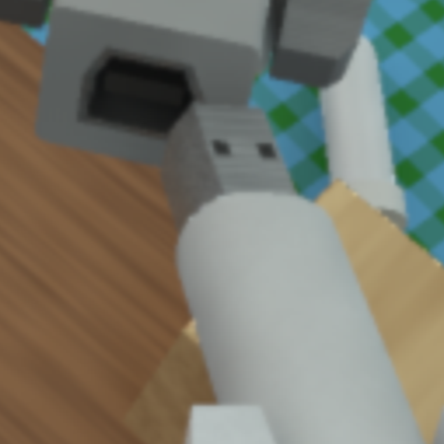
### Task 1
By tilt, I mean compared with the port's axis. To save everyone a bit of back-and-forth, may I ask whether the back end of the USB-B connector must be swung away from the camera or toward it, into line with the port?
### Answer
Away

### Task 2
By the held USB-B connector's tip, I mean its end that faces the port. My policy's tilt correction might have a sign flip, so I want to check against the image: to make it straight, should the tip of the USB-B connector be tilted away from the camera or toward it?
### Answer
The tip should be tilted toward the camera.

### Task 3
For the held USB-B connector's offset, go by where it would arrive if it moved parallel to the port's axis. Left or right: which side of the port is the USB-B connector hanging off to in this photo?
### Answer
right

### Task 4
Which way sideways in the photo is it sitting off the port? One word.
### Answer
right

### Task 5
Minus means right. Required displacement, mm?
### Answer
6 mm

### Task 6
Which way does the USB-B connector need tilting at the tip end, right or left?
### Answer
Right
